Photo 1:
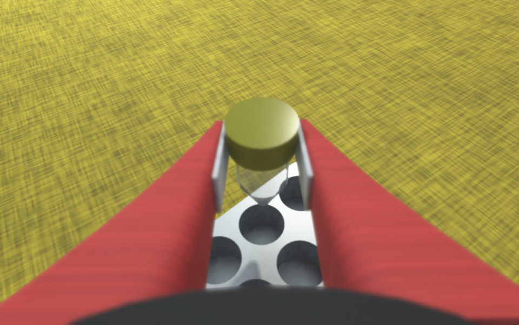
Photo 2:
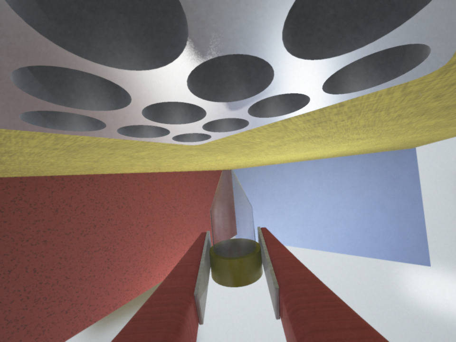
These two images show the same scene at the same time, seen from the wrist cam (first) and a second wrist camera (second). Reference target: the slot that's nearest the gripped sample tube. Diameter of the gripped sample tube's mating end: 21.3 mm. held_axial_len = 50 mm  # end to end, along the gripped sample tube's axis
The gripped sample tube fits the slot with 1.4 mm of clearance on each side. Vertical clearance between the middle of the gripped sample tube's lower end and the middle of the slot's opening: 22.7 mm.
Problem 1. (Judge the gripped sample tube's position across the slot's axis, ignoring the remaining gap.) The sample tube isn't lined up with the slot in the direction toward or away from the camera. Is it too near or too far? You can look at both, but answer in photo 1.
Too near

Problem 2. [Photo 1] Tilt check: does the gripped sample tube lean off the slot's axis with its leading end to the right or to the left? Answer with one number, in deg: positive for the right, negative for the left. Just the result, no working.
0

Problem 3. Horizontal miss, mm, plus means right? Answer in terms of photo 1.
1.1 mm

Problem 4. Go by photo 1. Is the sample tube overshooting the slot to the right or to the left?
right
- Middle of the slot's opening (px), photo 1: (261, 223)
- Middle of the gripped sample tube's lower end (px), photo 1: (263, 201)
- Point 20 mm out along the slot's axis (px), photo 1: (260, 202)
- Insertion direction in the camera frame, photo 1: [0.02, 0.64, 0.77]
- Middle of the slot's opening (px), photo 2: (225, 126)
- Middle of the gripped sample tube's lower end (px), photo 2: (227, 170)
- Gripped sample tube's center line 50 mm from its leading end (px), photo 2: (236, 270)
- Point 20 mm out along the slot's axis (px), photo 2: (229, 164)
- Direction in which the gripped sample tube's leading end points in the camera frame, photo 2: [-0.09, -1.00, 0.03]
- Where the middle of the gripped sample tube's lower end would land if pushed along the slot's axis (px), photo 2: (223, 125)
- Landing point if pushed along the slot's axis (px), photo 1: (263, 224)
